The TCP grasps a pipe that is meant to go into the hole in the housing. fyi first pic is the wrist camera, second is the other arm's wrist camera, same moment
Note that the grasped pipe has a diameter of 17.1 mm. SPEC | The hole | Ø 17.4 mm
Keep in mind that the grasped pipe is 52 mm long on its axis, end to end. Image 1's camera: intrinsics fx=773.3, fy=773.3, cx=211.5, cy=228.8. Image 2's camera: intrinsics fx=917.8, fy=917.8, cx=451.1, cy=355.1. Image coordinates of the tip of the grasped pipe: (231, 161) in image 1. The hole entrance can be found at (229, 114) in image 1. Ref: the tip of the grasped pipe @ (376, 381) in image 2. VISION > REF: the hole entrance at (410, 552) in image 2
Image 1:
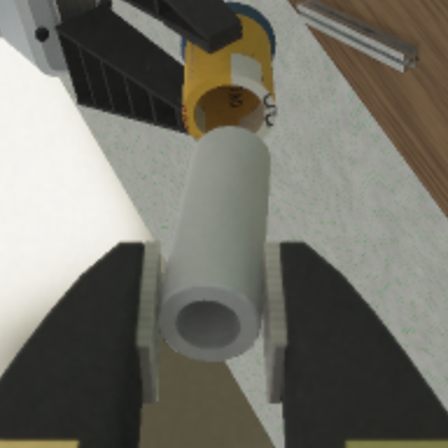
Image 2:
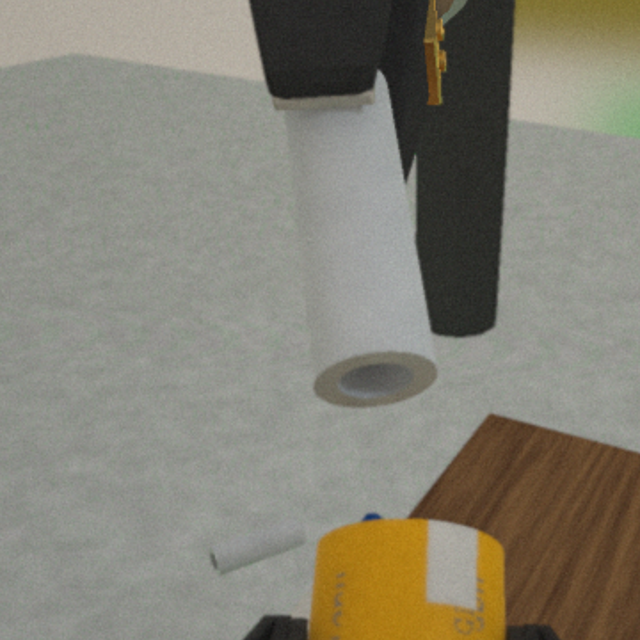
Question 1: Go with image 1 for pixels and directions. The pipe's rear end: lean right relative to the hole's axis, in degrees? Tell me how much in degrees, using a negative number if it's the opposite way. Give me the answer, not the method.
-5
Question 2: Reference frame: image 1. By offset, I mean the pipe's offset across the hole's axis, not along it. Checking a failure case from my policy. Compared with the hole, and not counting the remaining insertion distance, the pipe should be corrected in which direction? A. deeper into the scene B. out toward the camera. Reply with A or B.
A
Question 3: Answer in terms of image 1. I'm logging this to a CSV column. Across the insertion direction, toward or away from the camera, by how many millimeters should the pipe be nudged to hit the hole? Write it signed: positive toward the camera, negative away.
-5.7
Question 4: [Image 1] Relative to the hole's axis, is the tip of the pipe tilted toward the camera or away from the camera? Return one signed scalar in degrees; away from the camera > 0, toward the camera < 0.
+10
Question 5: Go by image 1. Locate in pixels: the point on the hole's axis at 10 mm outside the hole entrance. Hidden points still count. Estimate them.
(229, 140)
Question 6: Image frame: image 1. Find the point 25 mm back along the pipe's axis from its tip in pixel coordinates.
(221, 227)
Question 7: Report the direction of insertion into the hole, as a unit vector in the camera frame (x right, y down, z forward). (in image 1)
[0.01, -0.71, 0.70]
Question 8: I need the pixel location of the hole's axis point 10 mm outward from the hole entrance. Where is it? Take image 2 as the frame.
(413, 477)
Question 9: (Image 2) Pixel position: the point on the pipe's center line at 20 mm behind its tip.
(358, 258)
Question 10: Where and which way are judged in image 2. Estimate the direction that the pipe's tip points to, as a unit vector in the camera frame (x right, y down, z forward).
[0.16, 0.88, -0.44]
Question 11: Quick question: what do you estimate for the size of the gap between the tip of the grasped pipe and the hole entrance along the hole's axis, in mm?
24.3
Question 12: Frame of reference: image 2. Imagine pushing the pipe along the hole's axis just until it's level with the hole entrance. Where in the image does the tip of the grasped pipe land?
(364, 553)
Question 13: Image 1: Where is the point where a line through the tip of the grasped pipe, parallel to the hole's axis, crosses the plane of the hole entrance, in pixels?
(229, 95)
